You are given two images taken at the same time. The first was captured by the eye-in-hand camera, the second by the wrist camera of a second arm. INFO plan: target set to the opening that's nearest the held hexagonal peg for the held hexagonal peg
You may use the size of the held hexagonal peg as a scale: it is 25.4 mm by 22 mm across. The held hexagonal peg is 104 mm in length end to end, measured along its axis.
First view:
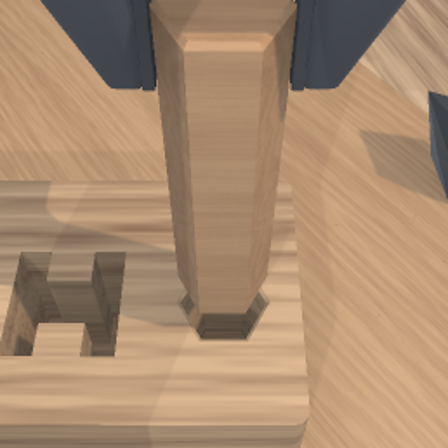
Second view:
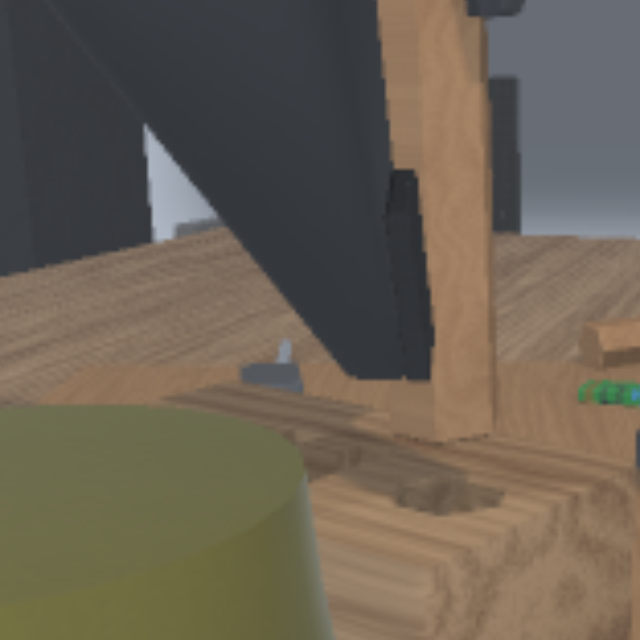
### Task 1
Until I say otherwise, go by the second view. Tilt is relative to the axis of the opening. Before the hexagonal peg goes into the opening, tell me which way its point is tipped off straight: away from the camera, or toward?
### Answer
Away
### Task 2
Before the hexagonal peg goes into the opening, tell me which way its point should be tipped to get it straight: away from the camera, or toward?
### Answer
Toward
